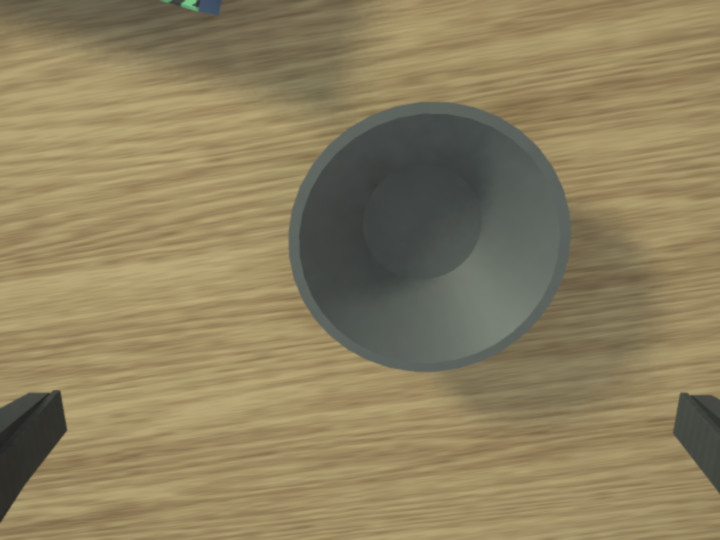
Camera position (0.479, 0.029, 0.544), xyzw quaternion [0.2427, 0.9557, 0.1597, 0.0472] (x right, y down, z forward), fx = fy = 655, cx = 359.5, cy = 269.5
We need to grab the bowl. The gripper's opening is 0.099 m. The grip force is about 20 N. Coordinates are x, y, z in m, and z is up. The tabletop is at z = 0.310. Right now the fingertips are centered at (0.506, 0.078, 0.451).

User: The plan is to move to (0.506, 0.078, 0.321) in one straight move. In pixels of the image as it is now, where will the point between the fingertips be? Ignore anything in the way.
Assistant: (368, 213)

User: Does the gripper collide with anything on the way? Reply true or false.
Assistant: true

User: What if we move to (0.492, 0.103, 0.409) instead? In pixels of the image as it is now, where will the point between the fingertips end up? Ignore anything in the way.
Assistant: (474, 371)
